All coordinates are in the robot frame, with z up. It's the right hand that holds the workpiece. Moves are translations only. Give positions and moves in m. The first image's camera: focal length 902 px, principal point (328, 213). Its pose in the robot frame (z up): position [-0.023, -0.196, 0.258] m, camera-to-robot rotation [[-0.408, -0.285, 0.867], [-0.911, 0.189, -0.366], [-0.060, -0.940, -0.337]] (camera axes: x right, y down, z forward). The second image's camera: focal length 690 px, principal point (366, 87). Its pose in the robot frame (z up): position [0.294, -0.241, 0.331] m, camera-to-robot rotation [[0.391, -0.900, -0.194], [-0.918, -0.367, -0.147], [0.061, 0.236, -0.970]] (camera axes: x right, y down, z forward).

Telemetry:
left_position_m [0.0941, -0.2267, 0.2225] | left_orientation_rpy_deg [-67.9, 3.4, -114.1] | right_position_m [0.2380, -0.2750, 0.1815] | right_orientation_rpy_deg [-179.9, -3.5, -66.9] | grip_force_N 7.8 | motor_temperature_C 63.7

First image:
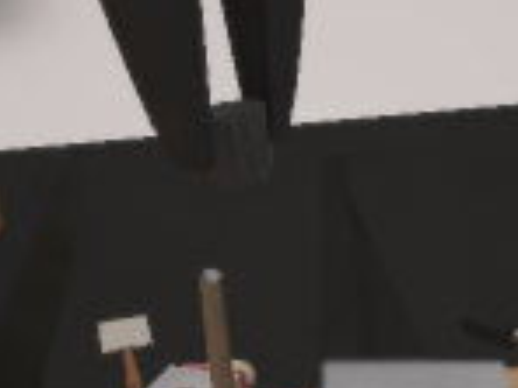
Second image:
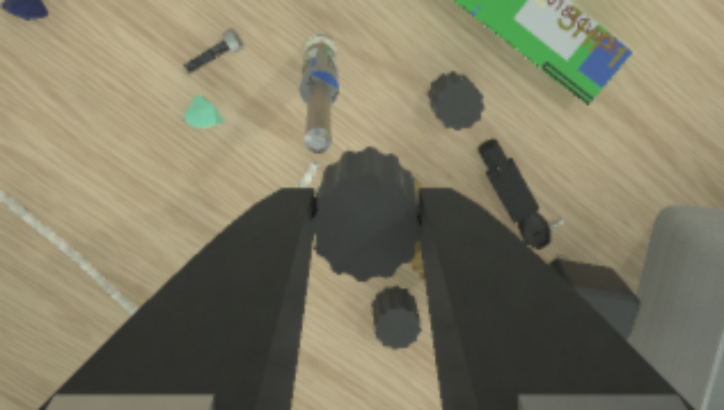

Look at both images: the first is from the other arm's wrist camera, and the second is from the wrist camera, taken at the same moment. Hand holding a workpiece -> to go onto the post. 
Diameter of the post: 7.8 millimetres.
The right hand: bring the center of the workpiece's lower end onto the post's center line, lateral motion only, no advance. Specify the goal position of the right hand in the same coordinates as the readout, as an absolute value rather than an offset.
[0.2369, -0.2624, 0.1815]
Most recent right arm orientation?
[-179.9, -3.5, -66.9]
